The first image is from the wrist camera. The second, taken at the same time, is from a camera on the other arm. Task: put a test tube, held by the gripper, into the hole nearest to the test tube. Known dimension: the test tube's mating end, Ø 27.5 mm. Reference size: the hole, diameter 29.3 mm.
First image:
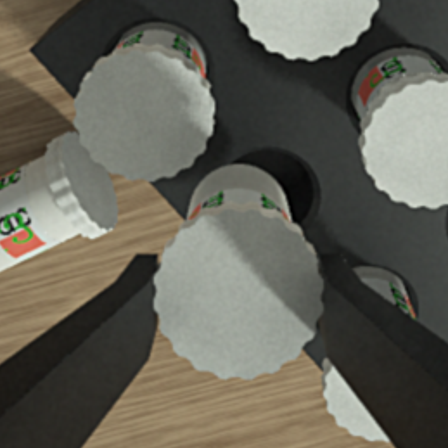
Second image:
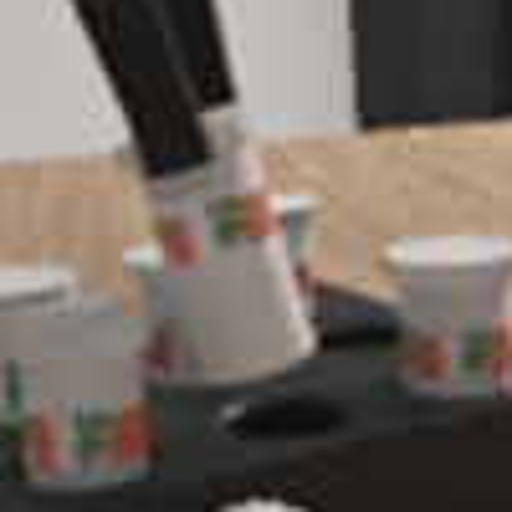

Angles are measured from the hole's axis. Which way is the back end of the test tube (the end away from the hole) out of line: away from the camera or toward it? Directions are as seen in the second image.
Away from the camera

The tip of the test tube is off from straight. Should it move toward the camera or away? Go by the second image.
away

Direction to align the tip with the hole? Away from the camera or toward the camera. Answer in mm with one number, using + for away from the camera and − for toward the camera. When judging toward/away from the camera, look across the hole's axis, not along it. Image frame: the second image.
7.5

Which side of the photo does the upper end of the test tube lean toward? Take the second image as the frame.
The left.

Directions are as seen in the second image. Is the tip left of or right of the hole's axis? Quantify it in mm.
left, 5.1 mm

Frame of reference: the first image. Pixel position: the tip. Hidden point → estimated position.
[238, 212]

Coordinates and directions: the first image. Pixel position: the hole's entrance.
[266, 197]

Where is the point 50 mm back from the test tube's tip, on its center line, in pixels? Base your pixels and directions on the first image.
[238, 277]

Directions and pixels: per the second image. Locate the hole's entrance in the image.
[284, 416]

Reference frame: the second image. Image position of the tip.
[259, 365]

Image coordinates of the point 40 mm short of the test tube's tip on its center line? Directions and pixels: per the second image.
[207, 203]

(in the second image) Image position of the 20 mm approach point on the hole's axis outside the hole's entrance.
[279, 335]

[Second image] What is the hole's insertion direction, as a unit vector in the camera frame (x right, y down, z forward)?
[0.08, 0.99, 0.12]

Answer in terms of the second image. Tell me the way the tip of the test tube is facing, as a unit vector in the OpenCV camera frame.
[0.31, 0.95, 0.07]

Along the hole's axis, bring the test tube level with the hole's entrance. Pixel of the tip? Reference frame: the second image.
[264, 427]

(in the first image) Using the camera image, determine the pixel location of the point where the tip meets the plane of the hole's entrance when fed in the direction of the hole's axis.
[238, 187]

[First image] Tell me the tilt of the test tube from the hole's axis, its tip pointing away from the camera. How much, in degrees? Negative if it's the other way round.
14
